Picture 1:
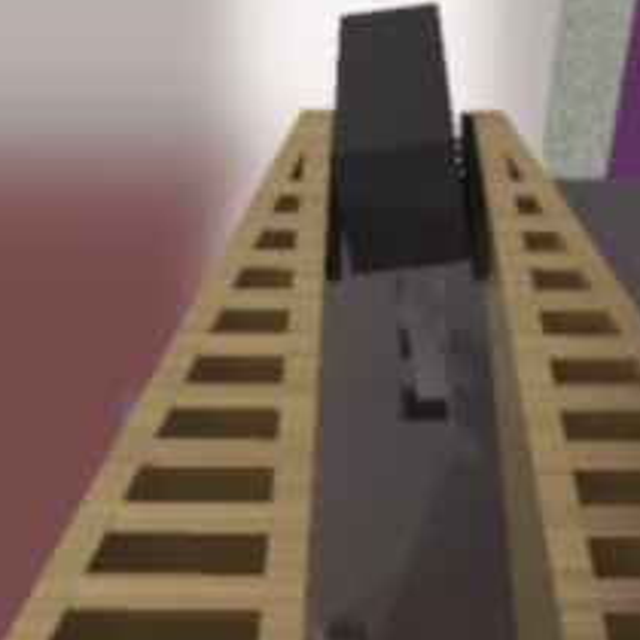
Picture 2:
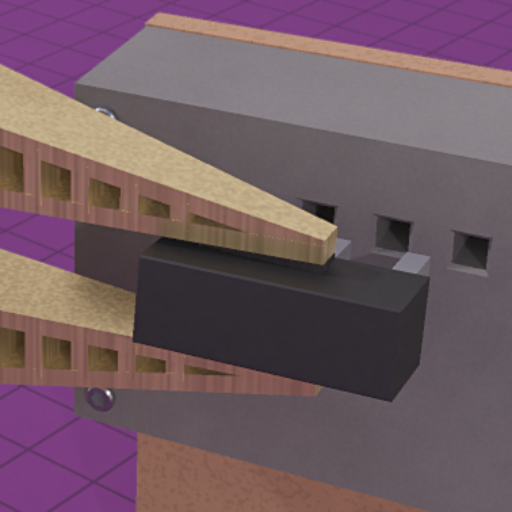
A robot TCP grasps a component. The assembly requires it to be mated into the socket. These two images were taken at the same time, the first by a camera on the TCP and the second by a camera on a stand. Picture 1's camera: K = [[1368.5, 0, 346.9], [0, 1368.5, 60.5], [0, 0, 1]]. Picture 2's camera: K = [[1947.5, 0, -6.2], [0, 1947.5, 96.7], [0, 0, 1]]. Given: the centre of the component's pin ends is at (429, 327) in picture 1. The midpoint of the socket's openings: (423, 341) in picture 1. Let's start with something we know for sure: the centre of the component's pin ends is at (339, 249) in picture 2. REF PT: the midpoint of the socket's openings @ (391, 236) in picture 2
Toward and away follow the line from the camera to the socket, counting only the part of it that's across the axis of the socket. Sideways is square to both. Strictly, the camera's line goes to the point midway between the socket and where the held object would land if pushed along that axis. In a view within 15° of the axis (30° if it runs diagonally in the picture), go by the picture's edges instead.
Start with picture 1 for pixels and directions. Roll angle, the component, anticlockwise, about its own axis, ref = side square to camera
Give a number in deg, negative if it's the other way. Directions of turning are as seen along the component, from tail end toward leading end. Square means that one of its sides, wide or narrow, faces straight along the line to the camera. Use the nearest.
-3

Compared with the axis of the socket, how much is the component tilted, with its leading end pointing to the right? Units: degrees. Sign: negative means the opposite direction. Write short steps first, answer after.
Leading end at (429, 327)
30 mm back along its center line: (397, 120)
If it were straight, that would be at (436, 121)
The difference has a component of 38.3 px to the left
At about 8.55 px/mm, that's 38.3 / 8.55 = 4.5 mm
Its tail end leans asin(4.5 / 30) = 9° that way, so its leading end points to the right
=> 9

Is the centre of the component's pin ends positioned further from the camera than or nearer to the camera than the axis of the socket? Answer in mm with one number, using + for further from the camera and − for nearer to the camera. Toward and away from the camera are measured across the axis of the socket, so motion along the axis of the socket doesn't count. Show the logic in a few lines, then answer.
Picture 1: leading end at (429, 327), socket at (423, 341)
Picture 2: leading end at (339, 249), socket at (391, 236)
Let g be the gap along the axis, d the offset away from picture 1's camera, and s the offset to the right in picture 1
s ≈ 0.7 mm
In picture 1 it looks 1.7 mm out along the axis: 0.78 g + 0.62 d = 1.7
In picture 2 it looks -5.0 mm across the axis (right is positive): 0.91 d + 0.42 s = -5.0
Solving: g = 6.8 mm, d = -5.8 mm
=> -5.8

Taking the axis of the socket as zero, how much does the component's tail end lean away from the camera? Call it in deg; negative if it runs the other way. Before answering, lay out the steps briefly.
If it were straight, the component would be seen about 52° from end-on
It's seen about 54° from end-on
Its tail end leans 54 - 52 = 2° further from the camera, so its leading end points nearer to the camera
=> 2

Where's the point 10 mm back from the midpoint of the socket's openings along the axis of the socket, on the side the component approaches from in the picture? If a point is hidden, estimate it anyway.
(425, 279)

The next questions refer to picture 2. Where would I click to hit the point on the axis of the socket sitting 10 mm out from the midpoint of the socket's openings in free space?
(370, 264)

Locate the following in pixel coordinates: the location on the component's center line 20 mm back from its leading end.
(299, 289)

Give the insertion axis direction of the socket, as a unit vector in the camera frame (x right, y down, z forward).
[0.47, -0.35, 0.81]

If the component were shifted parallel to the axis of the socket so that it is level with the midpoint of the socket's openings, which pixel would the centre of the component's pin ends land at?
(353, 231)

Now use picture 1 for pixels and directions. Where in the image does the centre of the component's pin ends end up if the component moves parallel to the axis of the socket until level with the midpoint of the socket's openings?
(428, 370)
